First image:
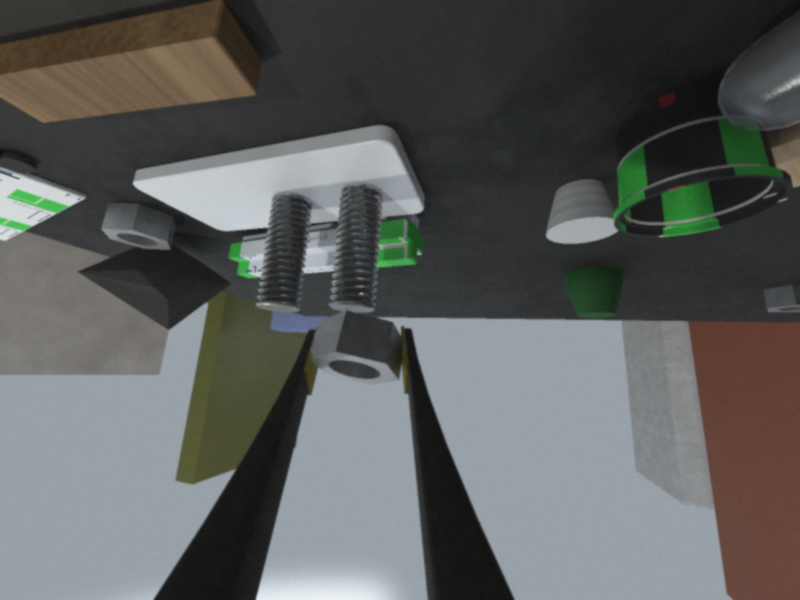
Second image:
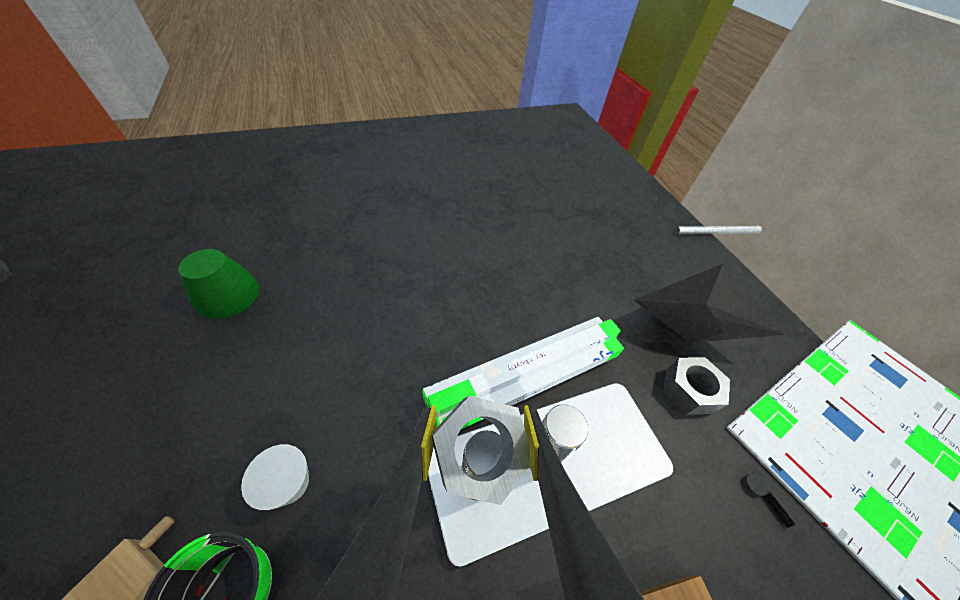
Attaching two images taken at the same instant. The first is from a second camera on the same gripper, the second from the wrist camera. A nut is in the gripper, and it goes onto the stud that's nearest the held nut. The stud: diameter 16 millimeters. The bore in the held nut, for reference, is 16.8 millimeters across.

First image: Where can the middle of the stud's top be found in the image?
(352, 308)

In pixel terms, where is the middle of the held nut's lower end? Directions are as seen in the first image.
(363, 331)

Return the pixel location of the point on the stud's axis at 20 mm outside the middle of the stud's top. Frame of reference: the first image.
(346, 369)

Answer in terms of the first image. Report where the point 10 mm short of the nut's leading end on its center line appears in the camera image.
(356, 359)

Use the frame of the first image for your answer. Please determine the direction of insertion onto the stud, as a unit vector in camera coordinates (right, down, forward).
[0.06, -0.97, 0.22]

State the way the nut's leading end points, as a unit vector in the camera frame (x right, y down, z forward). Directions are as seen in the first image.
[0.16, -0.84, 0.51]

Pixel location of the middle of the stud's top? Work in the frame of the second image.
(487, 453)

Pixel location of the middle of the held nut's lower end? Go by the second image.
(476, 445)

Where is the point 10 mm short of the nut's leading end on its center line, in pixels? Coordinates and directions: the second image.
(482, 447)

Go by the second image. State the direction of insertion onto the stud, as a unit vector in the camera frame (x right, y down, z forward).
[-0.07, 0.61, 0.79]

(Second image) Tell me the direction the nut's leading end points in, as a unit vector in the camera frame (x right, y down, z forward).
[-0.18, 0.32, 0.93]

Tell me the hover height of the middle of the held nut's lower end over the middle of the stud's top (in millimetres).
7.2 mm

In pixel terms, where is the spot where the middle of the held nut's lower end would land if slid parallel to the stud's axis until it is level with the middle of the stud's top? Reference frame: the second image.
(474, 451)

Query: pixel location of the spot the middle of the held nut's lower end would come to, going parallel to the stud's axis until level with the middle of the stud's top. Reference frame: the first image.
(364, 309)

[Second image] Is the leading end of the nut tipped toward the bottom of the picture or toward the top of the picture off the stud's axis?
up

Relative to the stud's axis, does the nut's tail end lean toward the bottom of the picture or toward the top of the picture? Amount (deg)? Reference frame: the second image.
down, 17.9°

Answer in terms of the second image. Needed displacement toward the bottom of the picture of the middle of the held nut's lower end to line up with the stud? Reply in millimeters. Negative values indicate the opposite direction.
0.5

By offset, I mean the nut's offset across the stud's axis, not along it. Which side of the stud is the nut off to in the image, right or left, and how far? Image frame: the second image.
Left, 4.3 mm

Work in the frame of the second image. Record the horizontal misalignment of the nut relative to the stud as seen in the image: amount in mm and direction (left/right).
4.3 mm left

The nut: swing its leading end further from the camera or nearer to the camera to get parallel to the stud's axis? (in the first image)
nearer

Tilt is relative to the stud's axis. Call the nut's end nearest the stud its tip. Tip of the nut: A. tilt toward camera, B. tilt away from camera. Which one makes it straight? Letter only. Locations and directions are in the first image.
A

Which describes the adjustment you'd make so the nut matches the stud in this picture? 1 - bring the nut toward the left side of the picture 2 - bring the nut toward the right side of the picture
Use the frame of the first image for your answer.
1
